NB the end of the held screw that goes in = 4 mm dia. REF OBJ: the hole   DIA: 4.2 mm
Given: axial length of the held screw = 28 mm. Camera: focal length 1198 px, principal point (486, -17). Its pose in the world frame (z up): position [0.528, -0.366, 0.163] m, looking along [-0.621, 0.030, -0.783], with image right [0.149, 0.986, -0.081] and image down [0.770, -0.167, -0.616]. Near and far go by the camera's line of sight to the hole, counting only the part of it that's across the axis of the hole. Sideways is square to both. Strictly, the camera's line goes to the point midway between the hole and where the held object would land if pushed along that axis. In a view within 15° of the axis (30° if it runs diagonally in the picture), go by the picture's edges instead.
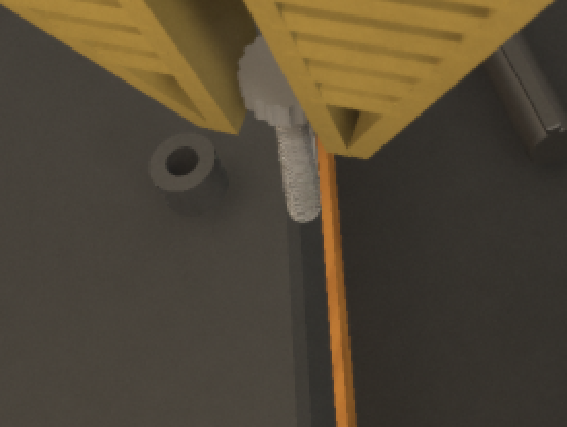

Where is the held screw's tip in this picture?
(304, 207)
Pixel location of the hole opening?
(182, 161)
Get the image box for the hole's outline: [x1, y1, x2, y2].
[165, 146, 198, 176]
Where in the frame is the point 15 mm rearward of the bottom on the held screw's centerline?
(295, 137)
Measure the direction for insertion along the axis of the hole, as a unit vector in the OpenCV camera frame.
[0.08, 0.62, 0.78]
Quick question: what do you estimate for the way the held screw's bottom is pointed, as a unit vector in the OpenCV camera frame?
[-0.06, 0.63, 0.77]
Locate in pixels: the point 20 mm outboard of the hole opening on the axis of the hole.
(132, 72)
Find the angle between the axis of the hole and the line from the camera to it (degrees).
35.0
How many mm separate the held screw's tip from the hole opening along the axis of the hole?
6.5 mm
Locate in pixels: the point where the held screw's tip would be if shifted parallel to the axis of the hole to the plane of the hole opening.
(315, 233)
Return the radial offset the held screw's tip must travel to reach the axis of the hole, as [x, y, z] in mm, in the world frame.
[-13.1, -16.1, 0.0]
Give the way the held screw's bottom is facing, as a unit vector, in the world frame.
[0.00, -0.14, -0.99]
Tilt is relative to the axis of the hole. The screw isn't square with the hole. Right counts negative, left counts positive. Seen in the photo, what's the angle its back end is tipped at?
-7.6°
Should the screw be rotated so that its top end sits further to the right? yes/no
no
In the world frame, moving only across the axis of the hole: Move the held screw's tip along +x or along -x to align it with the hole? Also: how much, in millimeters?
13.1 mm -x
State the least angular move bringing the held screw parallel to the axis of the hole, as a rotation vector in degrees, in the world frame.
[8, 0, 0]
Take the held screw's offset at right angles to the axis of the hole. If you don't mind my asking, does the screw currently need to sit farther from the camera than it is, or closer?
farther
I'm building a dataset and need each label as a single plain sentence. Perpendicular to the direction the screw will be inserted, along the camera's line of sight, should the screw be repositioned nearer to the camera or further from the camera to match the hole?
It should be repositioned further from the camera.
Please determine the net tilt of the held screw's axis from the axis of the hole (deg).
8.2
